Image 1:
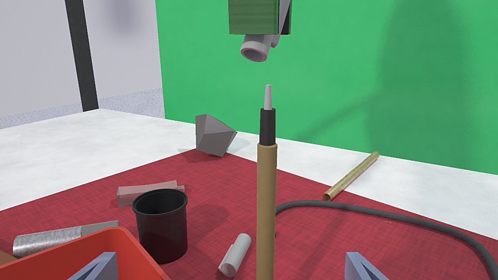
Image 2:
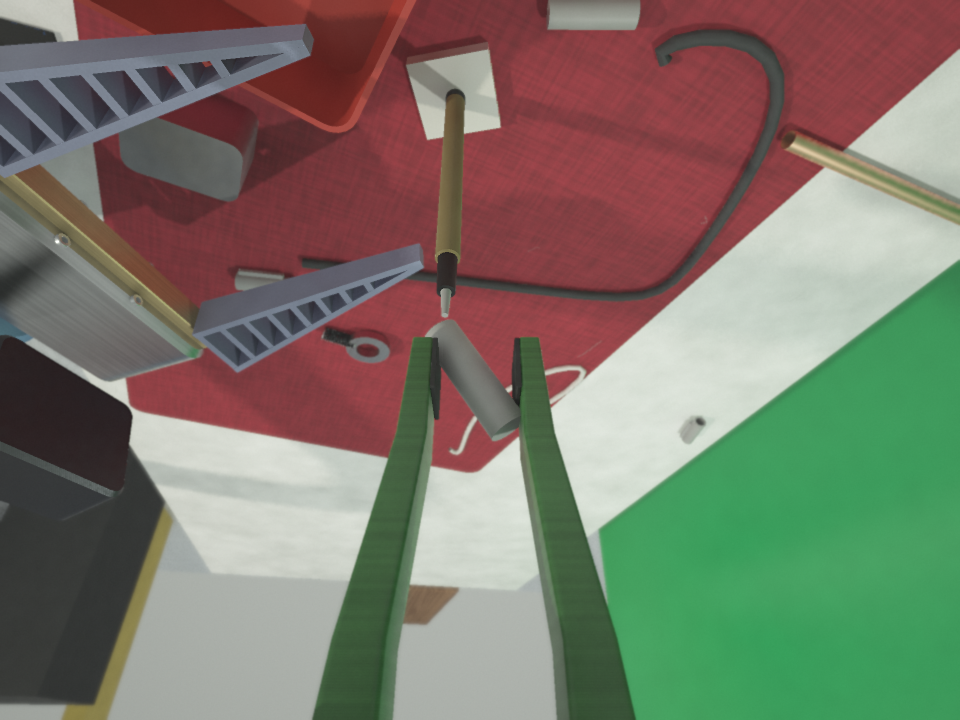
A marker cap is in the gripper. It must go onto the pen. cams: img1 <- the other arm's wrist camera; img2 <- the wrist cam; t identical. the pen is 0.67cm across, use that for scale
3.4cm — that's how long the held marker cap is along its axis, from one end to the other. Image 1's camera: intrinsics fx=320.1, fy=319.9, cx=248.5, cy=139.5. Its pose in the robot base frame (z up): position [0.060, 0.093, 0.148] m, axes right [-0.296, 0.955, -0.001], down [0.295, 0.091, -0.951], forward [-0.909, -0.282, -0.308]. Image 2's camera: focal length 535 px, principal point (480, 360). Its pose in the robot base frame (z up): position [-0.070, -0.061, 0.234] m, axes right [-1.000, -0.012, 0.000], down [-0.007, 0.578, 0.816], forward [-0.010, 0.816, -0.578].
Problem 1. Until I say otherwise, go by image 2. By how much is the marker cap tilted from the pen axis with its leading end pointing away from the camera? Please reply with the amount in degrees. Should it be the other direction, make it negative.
-5
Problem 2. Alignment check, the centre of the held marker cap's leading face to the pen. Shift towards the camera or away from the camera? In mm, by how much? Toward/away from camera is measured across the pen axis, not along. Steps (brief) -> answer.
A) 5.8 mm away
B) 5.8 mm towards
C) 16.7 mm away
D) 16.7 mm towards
Image 2: leading end at (439, 332), pen at (444, 315)
Image 1: leading end at (253, 55), pen at (268, 85)
Let g be the gap along the axis, d the offset away from image 2's camera, and s the offset to the right in image 2
s ≈ -1.2 mm
In image 2 it looks 4.8 mm out along the axis: 0.77 g + 0.64 d = 4.8
In image 1 it looks -5.9 mm across the axis (right is positive): 0.95 d + 0.31 s = -5.9
Solving: g = 11.1 mm, d = -5.8 mm
So: A
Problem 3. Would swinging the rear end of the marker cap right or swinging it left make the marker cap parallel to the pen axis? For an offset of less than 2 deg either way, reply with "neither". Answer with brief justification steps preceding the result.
Leading end at (439, 332)
30 mm back along its center line: (499, 415)
If it were straight, that would be at (434, 426)
The difference has a component of 65.8 px right
At about 3.93 px/mm, that's 65.8 / 3.93 = 16.7 mm
Its rear end leans asin(16.7 / 30) = 34° that way, so its leading end points left
So: Left
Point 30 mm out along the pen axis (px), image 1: (269, 0)
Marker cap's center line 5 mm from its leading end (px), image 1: (256, 43)
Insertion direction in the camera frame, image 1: [0.00, 0.95, 0.31]
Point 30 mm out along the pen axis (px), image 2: (440, 400)
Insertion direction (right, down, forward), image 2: [0.00, -0.82, 0.58]
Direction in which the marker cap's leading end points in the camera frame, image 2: [-0.55, -0.75, 0.38]
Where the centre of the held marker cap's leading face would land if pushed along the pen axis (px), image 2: (441, 302)
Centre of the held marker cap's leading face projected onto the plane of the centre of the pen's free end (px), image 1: (253, 84)
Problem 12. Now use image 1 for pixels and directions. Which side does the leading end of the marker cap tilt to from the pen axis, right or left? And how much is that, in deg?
Left, 15 deg
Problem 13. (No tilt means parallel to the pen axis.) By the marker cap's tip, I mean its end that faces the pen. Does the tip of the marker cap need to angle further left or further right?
Further right
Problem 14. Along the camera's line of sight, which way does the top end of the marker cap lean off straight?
Away from the camera
